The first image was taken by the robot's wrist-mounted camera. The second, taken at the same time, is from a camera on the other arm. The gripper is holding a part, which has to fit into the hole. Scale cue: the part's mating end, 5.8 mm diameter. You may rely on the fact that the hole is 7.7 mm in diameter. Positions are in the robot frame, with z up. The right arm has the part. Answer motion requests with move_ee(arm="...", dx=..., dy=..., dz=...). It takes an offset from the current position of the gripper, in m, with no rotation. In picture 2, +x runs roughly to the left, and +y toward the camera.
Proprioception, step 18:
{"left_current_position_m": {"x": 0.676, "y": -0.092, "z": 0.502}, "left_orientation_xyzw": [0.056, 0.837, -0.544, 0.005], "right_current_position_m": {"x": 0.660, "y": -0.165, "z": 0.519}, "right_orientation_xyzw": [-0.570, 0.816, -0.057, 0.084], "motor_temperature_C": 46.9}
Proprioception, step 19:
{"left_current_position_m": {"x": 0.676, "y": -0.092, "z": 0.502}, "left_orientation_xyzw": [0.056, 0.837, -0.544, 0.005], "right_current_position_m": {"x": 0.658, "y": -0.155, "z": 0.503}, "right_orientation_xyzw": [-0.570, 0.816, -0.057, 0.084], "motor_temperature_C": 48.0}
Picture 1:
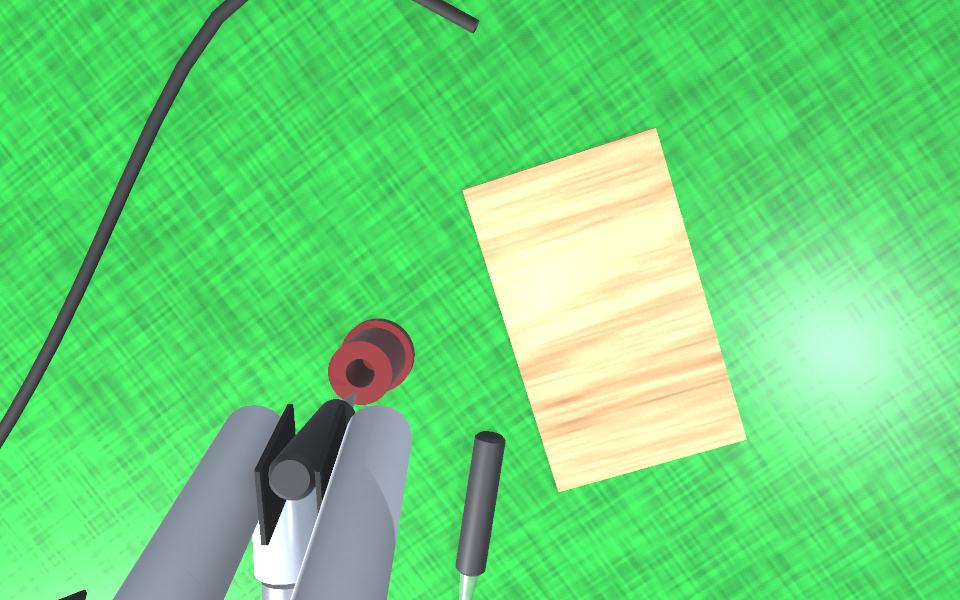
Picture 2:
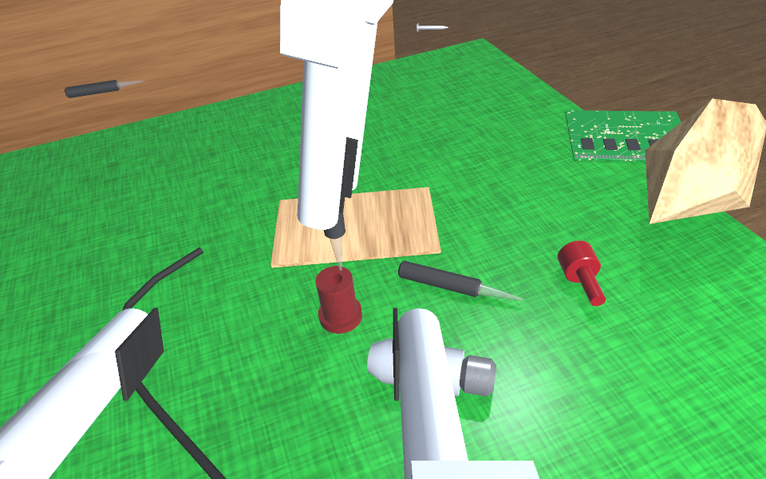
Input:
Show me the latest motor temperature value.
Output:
48.0 C
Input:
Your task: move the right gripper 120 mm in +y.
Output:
move_ee(arm="right", dx=0.000, dy=0.120, dz=0.000)
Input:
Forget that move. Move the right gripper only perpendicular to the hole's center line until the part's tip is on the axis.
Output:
move_ee(arm="right", dx=0.004, dy=-0.001, dz=0.000)
